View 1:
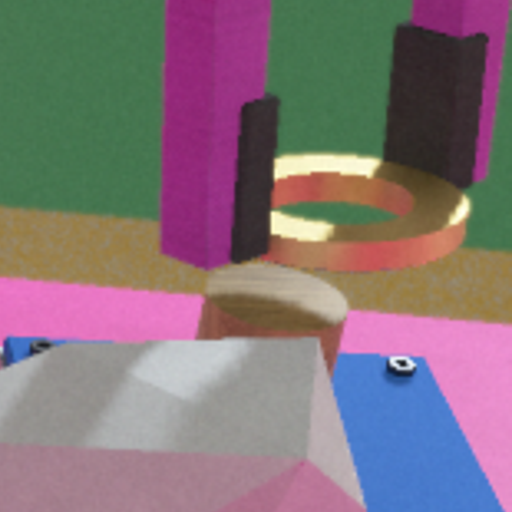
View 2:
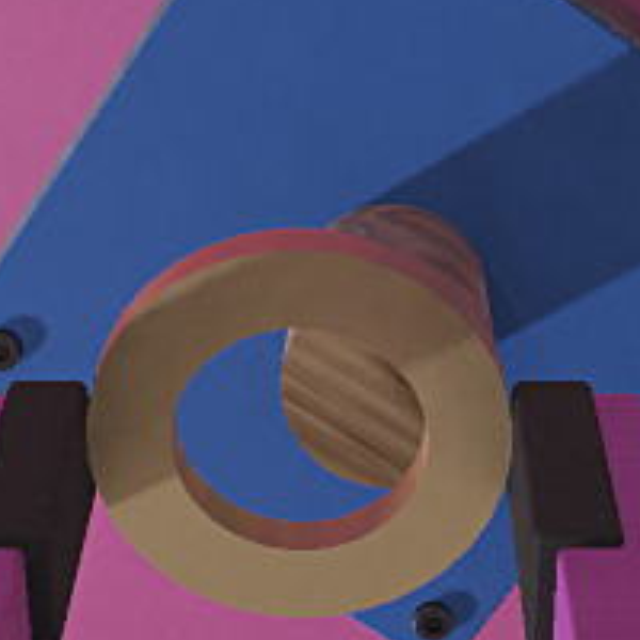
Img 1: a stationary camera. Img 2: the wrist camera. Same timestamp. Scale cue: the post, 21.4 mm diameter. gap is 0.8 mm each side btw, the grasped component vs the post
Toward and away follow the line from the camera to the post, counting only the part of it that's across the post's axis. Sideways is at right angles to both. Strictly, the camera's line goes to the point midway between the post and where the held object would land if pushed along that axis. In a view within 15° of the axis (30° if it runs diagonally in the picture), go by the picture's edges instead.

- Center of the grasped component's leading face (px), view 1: (333, 227)
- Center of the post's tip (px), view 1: (276, 297)
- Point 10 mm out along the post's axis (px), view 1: (289, 239)
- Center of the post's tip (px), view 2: (390, 386)
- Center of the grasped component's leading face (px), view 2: (301, 416)
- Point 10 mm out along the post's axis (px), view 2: (390, 425)
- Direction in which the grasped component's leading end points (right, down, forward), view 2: [0.00, -0.44, 0.90]
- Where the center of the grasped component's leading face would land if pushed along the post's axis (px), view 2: (305, 375)
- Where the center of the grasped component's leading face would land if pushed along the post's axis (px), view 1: (319, 288)

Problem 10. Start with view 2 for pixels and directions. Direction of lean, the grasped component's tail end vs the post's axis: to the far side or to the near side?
Far side

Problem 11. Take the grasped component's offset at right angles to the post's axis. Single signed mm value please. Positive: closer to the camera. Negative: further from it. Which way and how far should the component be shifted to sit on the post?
-0.7

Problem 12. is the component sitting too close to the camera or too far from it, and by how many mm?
too close to the camera, 0.7 mm

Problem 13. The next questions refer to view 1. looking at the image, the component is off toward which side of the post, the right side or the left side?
the right side

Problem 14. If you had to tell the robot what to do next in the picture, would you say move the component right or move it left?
I'd say move it left.

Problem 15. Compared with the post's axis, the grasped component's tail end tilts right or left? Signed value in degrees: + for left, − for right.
7
